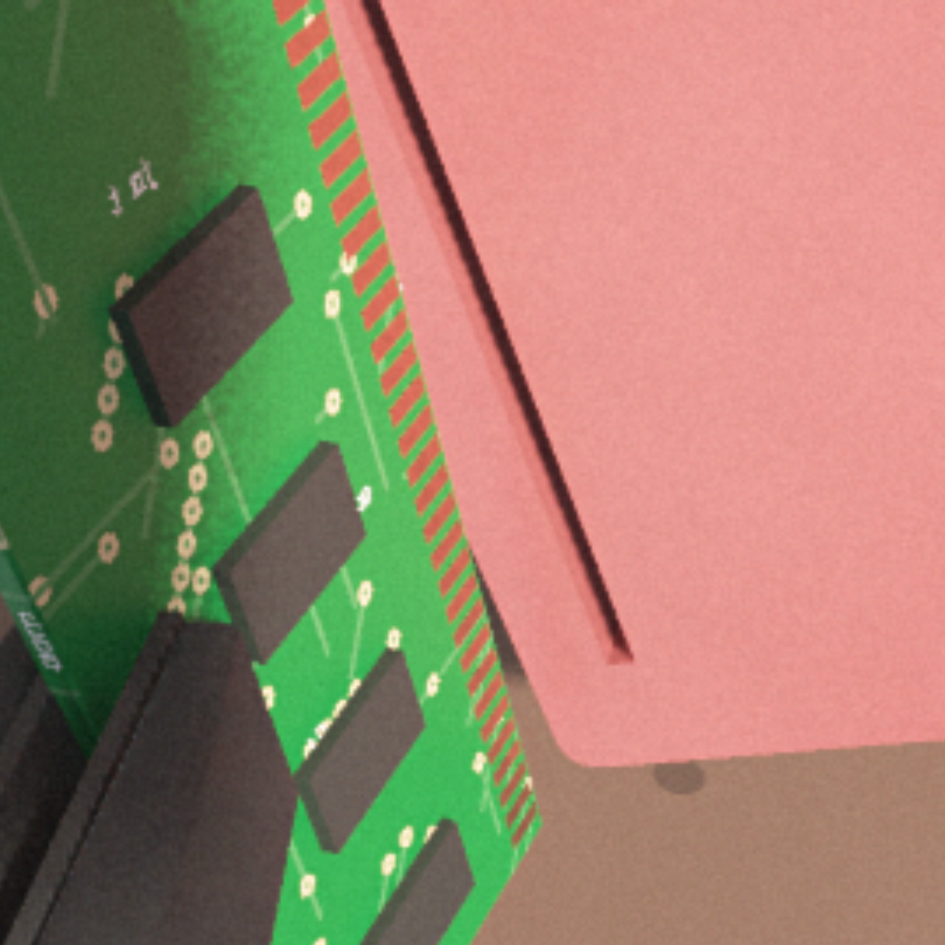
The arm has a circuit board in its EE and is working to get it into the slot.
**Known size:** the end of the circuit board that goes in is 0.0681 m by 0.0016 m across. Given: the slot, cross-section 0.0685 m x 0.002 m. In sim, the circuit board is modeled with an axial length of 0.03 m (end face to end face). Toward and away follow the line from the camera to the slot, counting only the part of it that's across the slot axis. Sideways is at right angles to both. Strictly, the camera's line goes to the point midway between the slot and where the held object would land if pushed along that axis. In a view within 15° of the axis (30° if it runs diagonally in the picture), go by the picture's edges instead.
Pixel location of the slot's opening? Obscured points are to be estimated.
(435, 192)
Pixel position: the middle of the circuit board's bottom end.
(421, 405)
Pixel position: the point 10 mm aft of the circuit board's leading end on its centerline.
(331, 514)
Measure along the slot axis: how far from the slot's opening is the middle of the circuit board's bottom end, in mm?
6.8 mm
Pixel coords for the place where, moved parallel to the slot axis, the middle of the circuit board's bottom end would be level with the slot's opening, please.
(451, 337)
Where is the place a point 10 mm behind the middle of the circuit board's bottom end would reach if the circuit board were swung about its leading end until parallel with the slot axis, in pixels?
(371, 514)
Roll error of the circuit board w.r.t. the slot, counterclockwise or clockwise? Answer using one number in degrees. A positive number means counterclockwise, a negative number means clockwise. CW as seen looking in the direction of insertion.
-9
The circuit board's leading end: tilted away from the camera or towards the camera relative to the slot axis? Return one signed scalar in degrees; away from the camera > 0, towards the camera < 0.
-9
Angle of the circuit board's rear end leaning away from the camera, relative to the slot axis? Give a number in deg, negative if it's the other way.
+9
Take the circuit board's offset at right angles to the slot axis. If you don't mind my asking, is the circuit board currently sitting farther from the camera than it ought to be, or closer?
farther
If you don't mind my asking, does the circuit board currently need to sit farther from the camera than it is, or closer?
closer
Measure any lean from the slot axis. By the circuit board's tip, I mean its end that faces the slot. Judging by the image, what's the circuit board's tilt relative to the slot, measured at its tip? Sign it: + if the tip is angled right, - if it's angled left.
10°
